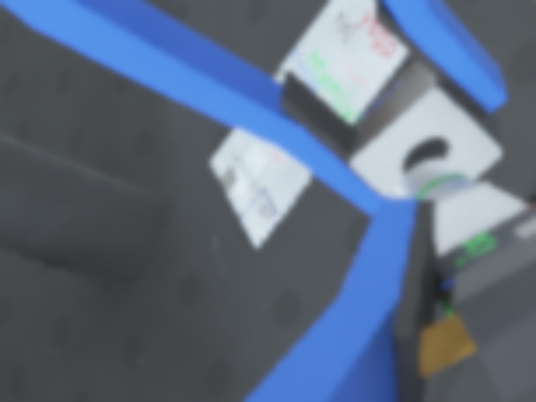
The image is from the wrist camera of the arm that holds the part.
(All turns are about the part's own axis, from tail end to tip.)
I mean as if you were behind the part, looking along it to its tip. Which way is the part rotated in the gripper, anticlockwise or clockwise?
Anticlockwise
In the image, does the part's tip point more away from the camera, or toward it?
Away
